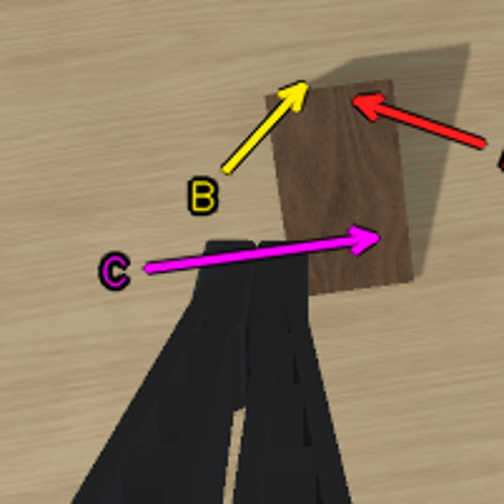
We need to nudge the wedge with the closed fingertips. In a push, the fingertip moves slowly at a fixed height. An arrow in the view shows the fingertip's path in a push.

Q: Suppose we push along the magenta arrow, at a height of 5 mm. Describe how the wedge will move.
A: It slides, and turns counterclockwise by about 50° (seen from above).
